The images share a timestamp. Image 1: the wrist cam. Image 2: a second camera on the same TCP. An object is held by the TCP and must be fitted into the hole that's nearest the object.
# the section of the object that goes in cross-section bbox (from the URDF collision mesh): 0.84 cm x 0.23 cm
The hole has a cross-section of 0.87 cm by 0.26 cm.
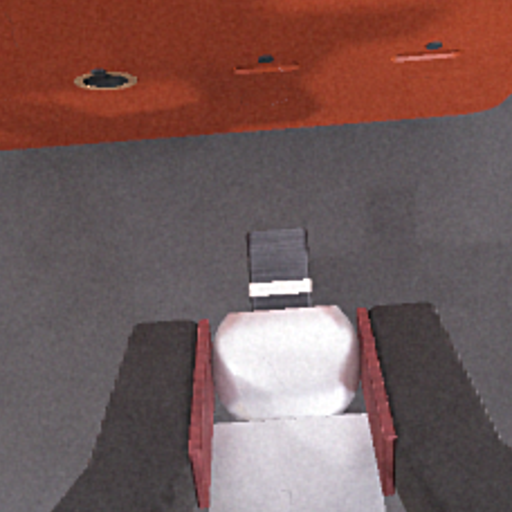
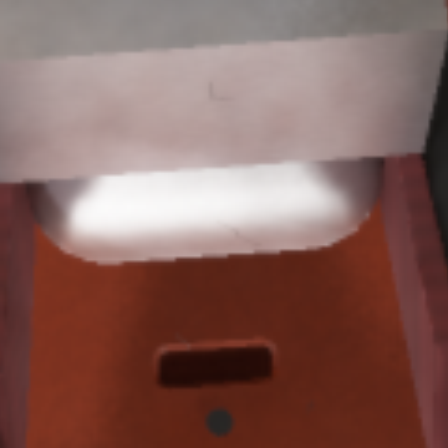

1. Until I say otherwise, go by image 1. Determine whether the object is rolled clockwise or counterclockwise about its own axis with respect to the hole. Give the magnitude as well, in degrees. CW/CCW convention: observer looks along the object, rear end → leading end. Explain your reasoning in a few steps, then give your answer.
Across its leading end, its midline runs from (247, 233) to (305, 228)
Matched to the hole, that would run from (247, 232) to (305, 228)
So it's rolled about 0°
Answer: 0 deg

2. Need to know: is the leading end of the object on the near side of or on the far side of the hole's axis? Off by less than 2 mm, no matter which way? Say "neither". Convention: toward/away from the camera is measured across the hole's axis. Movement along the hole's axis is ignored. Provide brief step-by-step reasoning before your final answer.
Image 1: leading end at (276, 230), hole at (266, 68)
Image 2: leading end at (208, 232), hole at (215, 363)
Let g be the gap along the axis, d the offset away from image 1's camera, and s the offset to the right in image 1
s ≈ -0.2 mm
In image 1 it looks 21.3 mm out along the axis: 0.96 g + 0.28 d = 21.3
In image 2 it looks 8.6 mm out along the axis: 0.26 g + 0.97 d = 8.6
Solving: g = 21.3 mm, d = 3.2 mm
Answer: far side

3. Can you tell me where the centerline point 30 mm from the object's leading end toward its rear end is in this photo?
(292, 447)

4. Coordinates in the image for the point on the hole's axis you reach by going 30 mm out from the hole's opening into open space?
(282, 293)

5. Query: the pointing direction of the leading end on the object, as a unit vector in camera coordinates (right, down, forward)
[-0.07, -1.00, -0.03]

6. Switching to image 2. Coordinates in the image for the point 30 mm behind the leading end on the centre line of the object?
(195, 46)

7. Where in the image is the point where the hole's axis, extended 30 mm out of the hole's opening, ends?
(205, 236)

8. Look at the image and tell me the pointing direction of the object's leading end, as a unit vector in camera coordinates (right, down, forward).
[0.05, 0.38, 0.92]

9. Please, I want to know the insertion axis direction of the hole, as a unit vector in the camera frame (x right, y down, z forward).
[0.05, 0.38, 0.92]

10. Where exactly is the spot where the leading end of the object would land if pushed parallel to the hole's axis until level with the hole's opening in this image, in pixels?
(215, 322)

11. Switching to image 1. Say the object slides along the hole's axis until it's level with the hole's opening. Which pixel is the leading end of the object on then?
(265, 75)

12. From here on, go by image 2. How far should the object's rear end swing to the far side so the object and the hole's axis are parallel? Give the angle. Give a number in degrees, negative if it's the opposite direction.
0

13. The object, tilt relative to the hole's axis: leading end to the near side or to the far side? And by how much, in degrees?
0 deg
